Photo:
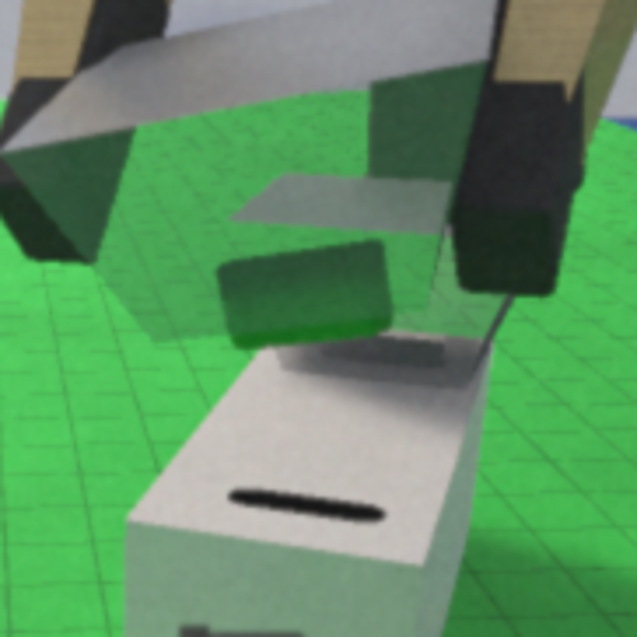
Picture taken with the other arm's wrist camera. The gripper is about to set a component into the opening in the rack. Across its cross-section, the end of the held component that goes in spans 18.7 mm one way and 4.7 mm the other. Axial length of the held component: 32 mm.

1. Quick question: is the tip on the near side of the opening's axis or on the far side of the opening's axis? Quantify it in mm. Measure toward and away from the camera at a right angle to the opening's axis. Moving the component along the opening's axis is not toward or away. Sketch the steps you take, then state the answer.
Tip at [311, 335], opening at [305, 504]
Gap along the axis ≈ 25.2 mm
Pushed straight in, it lands at [296, 534]
Its miss has a component of 30.6 px to the near side
Scale that way ≈ 3.33 px/mm
Offset = 30.6 / 3.33 = 9.2 mm
So: 9.2 mm to the near side
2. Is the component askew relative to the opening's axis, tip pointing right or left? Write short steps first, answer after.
Tip at [311, 335]
30 mm back along its center line: [264, 73]
If it were straight, that would be at [332, 60]
The difference has a component of 65.9 px left
At about 9.75 px/mm, that's 65.9 / 9.75 = 6.8 mm
Its top leans asin(6.8 / 30) = 13° that way, so its tip points right
So: Right
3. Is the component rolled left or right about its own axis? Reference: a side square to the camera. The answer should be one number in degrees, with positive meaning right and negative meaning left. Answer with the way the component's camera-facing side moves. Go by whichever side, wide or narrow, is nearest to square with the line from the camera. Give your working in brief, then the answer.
Across its tip, its midline runs from [236, 344] to [390, 326]
Square to the camera, that would run from [235, 351] to [390, 320]
So it's rolled about 12° left
So: -12
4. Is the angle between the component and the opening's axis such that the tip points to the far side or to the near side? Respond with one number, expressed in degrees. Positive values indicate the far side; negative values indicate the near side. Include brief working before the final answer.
If it were straight, the component would be seen about 73° from end-on
It's seen about 67° from end-on
Its top leans 73 - 67 = 6° to the near side, so its tip points to the far side
So: 6
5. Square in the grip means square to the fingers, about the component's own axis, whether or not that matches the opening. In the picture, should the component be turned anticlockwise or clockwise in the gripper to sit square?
clockwise
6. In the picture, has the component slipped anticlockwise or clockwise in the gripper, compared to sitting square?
anticlockwise
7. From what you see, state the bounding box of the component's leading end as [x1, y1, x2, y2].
[232, 318, 392, 352]
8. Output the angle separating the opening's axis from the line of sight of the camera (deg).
66
